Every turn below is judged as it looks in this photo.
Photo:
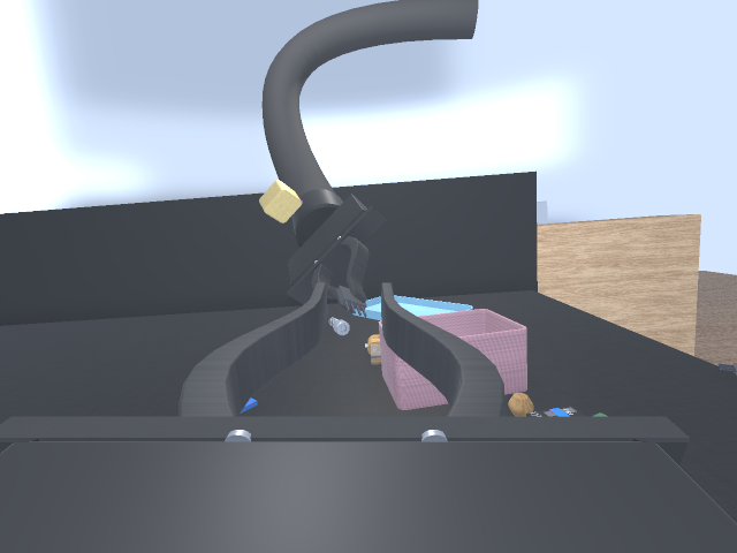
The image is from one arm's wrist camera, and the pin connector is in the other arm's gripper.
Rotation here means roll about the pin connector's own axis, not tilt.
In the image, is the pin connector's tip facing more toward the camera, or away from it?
toward
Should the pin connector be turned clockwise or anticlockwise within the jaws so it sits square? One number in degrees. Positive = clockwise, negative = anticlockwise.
16
